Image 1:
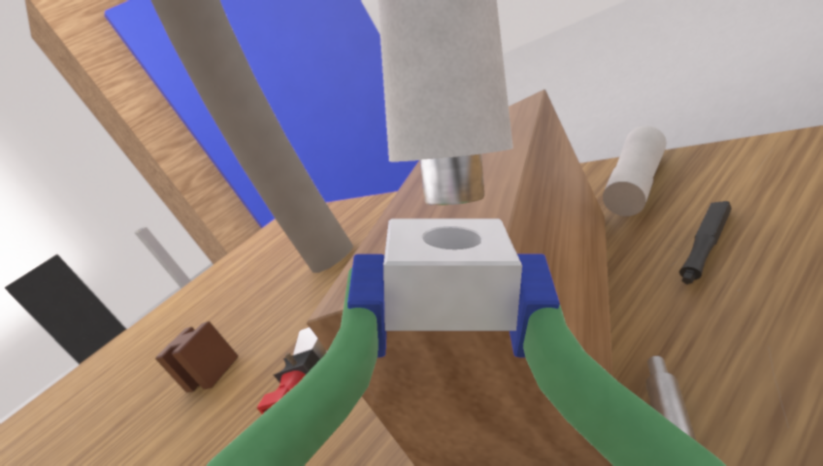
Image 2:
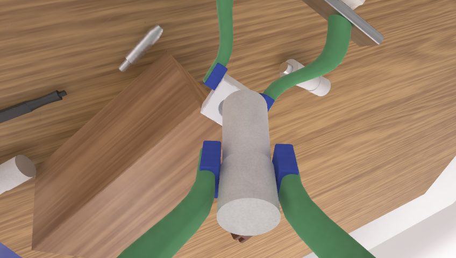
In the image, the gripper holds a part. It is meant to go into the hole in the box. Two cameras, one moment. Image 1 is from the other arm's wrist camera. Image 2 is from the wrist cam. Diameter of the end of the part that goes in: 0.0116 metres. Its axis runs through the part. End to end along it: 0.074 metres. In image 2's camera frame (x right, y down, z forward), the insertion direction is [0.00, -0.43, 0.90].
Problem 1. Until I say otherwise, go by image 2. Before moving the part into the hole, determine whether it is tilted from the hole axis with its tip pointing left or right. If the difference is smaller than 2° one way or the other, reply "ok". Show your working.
Tip at (244, 99)
50 mm back along its center line: (246, 166)
If it were straight, that would be at (251, 143)
The difference has a component of 5.6 px left
At about 2.56 px/mm, that's 5.6 / 2.56 = 2.2 mm
Its rear end leans asin(2.2 / 50) = 3° that way, so its tip points right
Final answer: Right
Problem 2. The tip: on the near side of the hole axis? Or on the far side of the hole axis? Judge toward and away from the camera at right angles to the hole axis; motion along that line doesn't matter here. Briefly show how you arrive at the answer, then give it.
Image 2: tip at (244, 99), hole at (229, 108)
Image 1: tip at (454, 200), hole at (452, 237)
Let g be the gap along the axis, d the offset away from image 2's camera, and s the offset to the right in image 2
s ≈ 8.8 mm
In image 2 it looks -4.7 mm out along the axis: 0.36 g + 0.93 d - 0.07 s = -4.7
In image 1 it looks 7.0 mm out along the axis: 0.92 g + 0.28 d - 0.27 s = 7.0
Solving: g = 13.1 mm, d = -9.4 mm
Final answer: Near side
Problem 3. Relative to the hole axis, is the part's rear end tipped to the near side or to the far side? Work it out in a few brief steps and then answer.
If it were straight, the part would be seen about 20° from end-on
It's seen about 32° from end-on
Its rear end leans 32 - 20 = 12° to the far side, so its tip points to the near side
Final answer: Far side
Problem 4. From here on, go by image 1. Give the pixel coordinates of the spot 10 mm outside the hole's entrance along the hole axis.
(453, 194)
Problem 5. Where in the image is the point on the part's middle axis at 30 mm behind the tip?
(439, 36)
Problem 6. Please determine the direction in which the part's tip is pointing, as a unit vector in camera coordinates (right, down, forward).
[0.10, 0.98, 0.18]
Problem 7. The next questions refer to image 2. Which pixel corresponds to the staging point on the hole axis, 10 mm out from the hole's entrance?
(229, 115)
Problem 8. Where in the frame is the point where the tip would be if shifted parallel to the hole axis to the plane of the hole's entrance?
(243, 92)
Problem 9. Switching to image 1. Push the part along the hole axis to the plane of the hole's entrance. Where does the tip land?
(452, 262)
